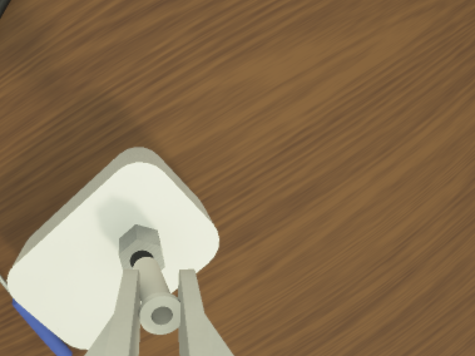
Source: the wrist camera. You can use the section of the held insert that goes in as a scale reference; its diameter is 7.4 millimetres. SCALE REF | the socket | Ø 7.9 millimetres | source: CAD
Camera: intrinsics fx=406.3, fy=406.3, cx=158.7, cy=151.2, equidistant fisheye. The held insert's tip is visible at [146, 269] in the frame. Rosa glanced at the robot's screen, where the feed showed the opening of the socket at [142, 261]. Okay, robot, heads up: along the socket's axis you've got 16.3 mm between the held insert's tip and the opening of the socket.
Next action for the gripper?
Tilt the held insert's rear end 5.3 deg left and 3.7 deg farther from the camera, pivoting on its tip. Shift the held insert 1.0 mm left and 5.6 mm farther from the camera. Then guide it straight in.
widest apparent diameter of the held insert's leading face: 26 px
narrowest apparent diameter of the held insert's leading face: 24 px
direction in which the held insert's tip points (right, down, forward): [-0.16, -0.12, 0.98]
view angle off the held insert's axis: 24.6 deg
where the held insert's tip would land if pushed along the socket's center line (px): [144, 245]
